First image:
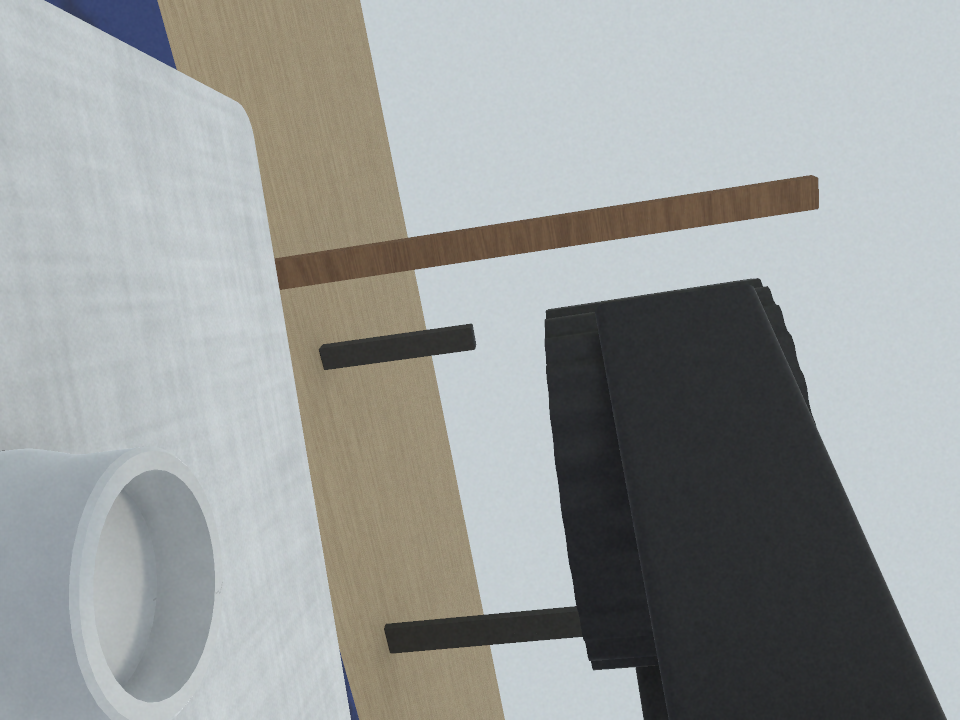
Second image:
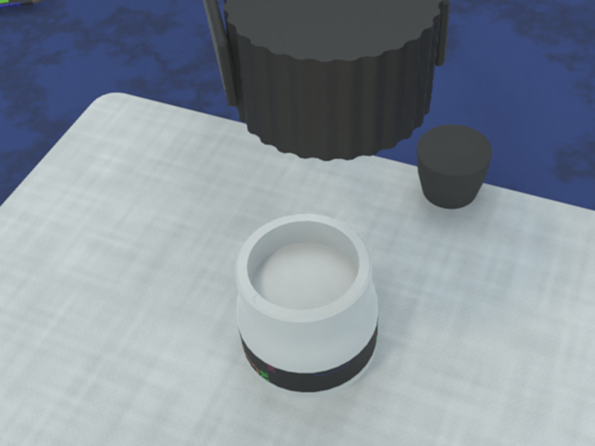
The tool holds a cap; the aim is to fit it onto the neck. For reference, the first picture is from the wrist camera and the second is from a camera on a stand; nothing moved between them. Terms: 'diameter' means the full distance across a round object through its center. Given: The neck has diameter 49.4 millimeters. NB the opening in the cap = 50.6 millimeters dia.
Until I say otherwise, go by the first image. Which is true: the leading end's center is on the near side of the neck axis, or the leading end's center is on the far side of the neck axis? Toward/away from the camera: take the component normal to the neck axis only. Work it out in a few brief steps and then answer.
The first image: leading end at (572, 483), neck at (162, 581)
The second image: leading end at (332, 94), neck at (302, 263)
Let g be the gap along the axis, d the offset away from the first image's camera, and s the offset downward in the first image
s ≈ -9.0 mm
In the first image it looks 61.1 mm out along the axis: 0.87 g + 0.5 d + 0.02 s = 61.1
In the second image it looks 47.5 mm out along the axis: 0.62 g - 0.57 d + 0.54 s = 47.5
Solving: g = 75.8 mm, d = -9.4 mm
So: near side
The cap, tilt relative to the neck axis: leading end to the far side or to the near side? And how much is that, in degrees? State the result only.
2° to the far side
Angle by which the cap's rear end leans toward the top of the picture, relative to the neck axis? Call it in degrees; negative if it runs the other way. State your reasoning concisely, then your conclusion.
Leading end at (572, 483)
10 mm back along its center line: (635, 475)
If it were straight, that would be at (635, 475)
The difference has a component of 0.1 px toward the top of the picture
At about 6.41 px/mm, that's 0.1 / 6.41 = 0.0 mm
Its rear end leans asin(0.0 / 10) = 0° that way
So: 0
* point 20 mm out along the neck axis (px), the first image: (267, 570)
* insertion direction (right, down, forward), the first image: [-0.98, 0.13, 0.13]
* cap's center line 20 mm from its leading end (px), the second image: (332, 35)
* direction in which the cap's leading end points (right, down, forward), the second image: [0.03, 0.68, 0.73]
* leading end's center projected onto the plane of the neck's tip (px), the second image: (338, 258)
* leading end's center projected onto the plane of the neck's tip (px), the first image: (131, 532)
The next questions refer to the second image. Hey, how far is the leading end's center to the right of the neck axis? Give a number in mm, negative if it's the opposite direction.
12.9
